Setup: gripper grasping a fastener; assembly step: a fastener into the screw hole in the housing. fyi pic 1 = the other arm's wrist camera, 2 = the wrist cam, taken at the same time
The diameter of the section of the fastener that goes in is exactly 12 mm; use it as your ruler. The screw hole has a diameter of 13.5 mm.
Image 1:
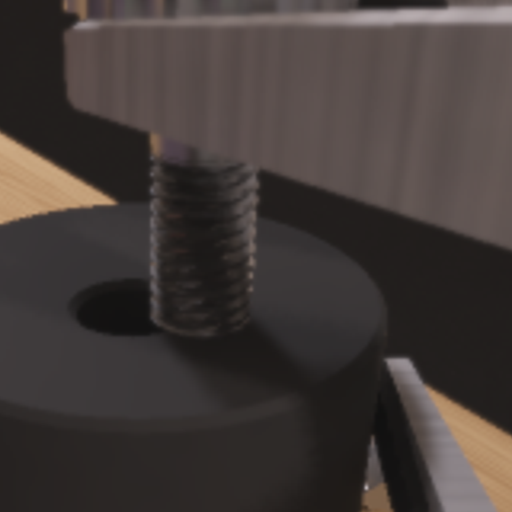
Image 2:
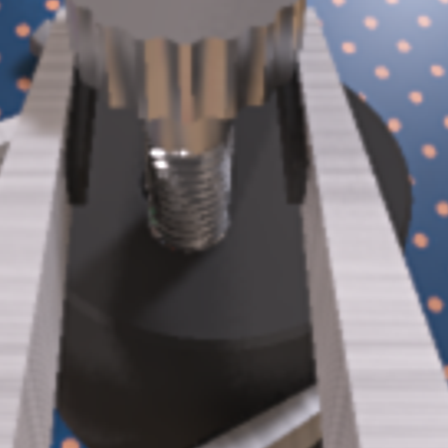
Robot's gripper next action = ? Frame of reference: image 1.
Move the fastener 8.3 mm left and 3.1 mm farther from the camera. Then guide it straight in.
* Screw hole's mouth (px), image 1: x=131, y=306
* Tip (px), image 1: x=200, y=317
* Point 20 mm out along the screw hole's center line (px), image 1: x=129, y=143
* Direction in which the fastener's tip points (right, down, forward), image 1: [0.00, 0.84, 0.54]
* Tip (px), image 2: x=189, y=222
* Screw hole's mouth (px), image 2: x=183, y=177
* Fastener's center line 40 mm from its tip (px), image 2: x=186, y=10
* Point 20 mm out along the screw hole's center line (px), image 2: x=183, y=82
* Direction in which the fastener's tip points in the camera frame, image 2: [-0.01, 0.77, 0.64]
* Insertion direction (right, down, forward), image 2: [-0.02, 0.77, 0.64]
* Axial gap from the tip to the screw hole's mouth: 0.2 mm
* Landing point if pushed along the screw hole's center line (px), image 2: x=189, y=222
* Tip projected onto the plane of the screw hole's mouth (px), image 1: x=200, y=318

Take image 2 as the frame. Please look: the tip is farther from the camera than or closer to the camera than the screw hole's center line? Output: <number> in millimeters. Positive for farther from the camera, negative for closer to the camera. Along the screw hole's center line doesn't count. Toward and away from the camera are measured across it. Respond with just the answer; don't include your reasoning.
-8.8
